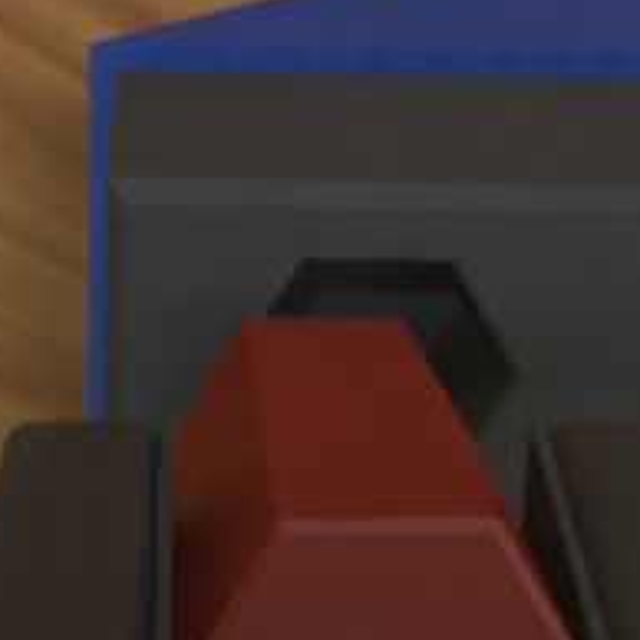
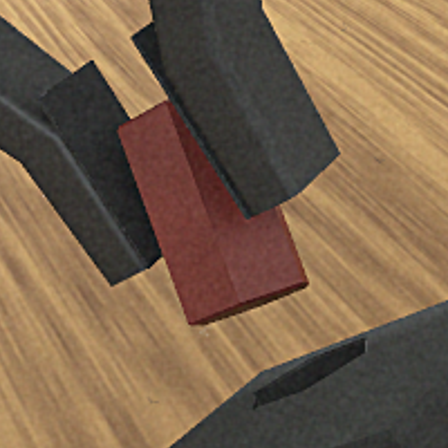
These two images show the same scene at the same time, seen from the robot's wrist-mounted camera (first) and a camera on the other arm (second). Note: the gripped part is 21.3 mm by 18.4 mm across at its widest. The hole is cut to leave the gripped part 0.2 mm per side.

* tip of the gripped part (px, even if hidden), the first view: (321, 451)
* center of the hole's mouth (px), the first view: (372, 375)
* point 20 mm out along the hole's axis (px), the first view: (405, 548)
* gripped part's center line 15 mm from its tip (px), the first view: (346, 546)
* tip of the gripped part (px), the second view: (250, 306)
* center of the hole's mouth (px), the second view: (307, 373)
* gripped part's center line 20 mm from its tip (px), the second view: (206, 187)
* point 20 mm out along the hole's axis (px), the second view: (244, 260)
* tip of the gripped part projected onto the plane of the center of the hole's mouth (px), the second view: (289, 376)
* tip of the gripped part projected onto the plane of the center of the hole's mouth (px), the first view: (308, 350)
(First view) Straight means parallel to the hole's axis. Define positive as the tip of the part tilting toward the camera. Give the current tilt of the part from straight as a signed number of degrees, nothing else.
-13.0
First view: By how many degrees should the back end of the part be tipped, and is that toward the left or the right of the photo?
3.2°, toward the left.
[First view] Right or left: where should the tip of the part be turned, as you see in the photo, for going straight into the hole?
right
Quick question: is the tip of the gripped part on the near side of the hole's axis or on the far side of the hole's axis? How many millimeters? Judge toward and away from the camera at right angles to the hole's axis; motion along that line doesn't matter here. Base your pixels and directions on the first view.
2.9 mm to the near side
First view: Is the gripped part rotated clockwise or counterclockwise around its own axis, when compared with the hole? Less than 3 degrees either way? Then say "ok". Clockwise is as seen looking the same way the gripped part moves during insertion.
ok
